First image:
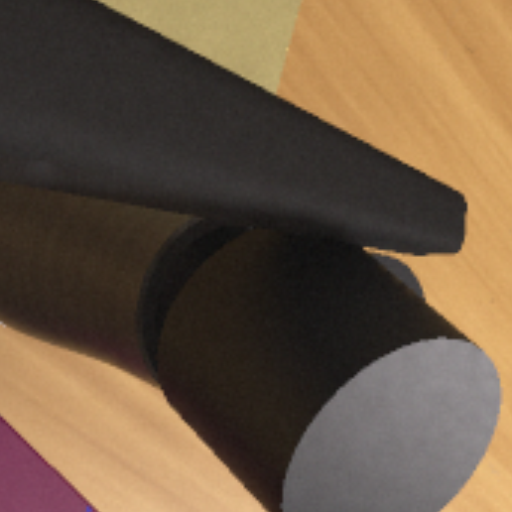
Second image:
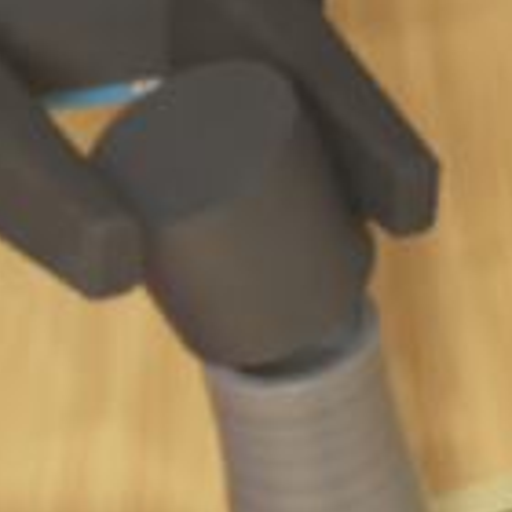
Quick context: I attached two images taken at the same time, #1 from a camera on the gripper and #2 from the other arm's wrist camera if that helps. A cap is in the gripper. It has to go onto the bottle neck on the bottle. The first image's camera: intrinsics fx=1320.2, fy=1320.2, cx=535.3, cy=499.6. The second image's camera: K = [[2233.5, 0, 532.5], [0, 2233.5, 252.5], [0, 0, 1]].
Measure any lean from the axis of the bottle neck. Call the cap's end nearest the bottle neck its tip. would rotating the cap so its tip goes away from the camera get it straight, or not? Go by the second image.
no

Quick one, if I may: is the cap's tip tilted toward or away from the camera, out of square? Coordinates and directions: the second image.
Away

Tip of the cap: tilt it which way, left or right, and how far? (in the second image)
15° to the left

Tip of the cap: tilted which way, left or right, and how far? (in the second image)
15° to the right
